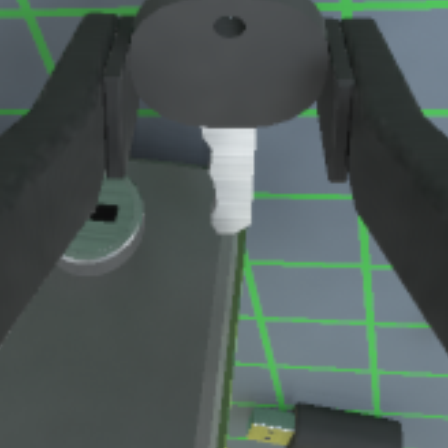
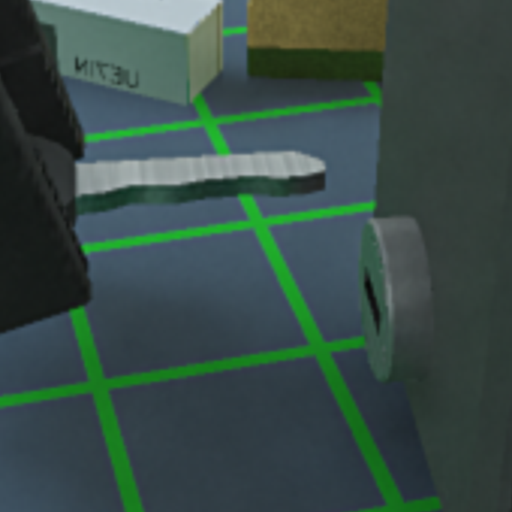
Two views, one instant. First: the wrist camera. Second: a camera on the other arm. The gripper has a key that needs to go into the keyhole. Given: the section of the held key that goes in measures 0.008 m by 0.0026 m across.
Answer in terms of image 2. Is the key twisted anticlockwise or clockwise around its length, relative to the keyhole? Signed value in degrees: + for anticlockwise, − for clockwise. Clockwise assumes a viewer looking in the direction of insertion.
6
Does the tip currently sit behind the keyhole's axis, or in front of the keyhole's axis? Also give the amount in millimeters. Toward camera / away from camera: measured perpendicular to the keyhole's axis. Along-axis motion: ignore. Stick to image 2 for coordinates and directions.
behind, 18.0 mm
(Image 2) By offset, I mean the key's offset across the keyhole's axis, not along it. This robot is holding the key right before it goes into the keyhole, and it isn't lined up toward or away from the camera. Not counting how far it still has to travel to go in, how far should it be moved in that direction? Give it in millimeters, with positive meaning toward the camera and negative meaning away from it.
+18.0 mm
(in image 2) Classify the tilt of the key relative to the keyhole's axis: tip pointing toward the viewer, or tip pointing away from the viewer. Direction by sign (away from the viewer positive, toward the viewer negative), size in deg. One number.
0
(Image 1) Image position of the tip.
[225, 226]
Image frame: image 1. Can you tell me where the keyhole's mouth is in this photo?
[92, 211]
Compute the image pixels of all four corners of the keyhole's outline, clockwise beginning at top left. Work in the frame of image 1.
[70, 200], [119, 205], [115, 223], [65, 217]
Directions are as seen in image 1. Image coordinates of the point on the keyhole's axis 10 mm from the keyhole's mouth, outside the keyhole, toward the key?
[86, 178]
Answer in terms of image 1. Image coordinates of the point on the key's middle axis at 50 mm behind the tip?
[229, 13]
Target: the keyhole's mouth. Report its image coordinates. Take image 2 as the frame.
[372, 300]
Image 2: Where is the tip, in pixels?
[323, 175]
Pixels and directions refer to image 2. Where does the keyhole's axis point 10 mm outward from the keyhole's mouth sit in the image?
[278, 305]
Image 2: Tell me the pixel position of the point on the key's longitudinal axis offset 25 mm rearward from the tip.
[110, 187]
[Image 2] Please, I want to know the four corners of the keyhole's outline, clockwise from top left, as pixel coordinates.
[366, 263], [381, 314], [379, 337], [364, 287]
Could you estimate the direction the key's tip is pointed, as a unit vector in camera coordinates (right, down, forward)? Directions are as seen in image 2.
[1.00, -0.06, 0.05]
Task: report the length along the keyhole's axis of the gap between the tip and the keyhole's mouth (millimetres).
1.6 mm
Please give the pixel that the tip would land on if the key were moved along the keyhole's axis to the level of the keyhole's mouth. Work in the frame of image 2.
[337, 174]
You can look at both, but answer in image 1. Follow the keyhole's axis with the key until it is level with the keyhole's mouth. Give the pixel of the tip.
[225, 231]
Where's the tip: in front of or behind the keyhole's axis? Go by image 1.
in front
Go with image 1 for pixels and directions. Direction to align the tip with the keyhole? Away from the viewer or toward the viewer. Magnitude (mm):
away, 6.8 mm
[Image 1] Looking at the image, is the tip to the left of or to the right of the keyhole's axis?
right
